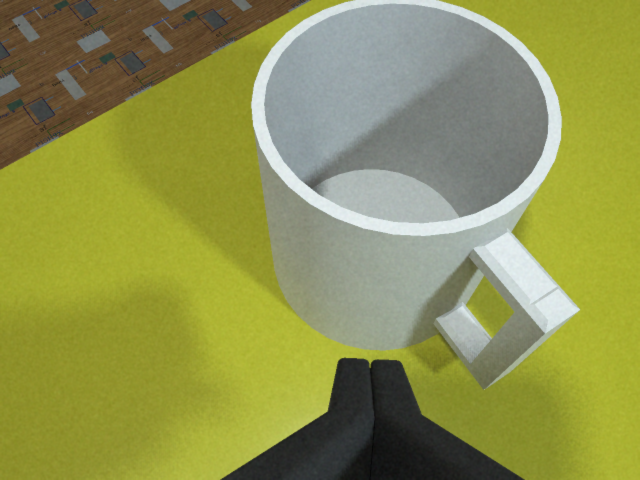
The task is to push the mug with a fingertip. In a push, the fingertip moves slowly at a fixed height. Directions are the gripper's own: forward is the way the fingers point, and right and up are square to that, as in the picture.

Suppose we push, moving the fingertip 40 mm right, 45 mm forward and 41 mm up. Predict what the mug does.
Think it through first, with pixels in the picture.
The push goes from (367, 403) to (516, 179).
In the picture, it goes mostly up.
The center of mass is at (394, 214). Projected to the push's height, it's at (415, 126).
The push's line passes right of the center of mass.
Pushing up, right of the center of mass, turns it counterclockwise.
Answer: It slides, and turns counterclockwise by about 25° (seen from above).

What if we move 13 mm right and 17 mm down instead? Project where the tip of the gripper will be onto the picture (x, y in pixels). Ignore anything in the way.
(419, 467)

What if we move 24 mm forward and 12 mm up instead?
(365, 305)

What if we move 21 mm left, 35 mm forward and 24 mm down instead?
(284, 397)
